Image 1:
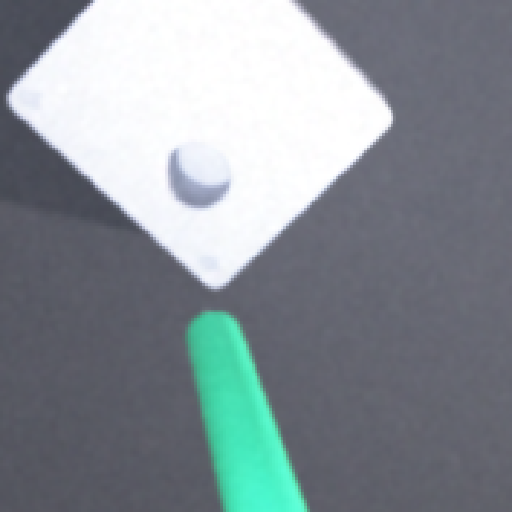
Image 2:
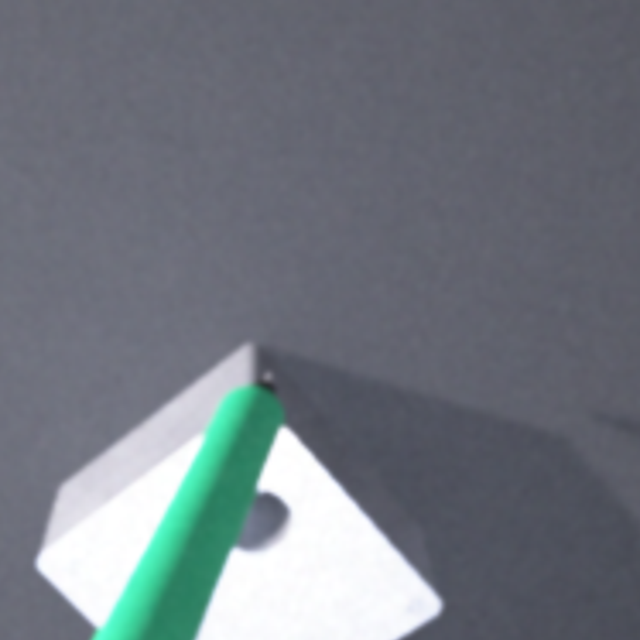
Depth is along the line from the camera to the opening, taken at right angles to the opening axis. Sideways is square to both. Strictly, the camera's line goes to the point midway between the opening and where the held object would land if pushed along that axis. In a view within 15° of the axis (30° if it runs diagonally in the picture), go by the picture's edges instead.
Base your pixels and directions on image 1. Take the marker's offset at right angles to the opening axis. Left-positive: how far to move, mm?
15.9 mm
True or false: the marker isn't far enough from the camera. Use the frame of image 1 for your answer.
False
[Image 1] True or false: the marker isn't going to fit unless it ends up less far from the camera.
True
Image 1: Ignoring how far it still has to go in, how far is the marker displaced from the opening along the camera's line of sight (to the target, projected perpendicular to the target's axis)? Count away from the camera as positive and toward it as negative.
+32.2 mm
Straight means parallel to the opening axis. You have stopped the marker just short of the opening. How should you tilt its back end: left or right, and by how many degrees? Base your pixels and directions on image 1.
Left, 9°
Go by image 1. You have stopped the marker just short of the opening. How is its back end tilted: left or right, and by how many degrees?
Right, 9°
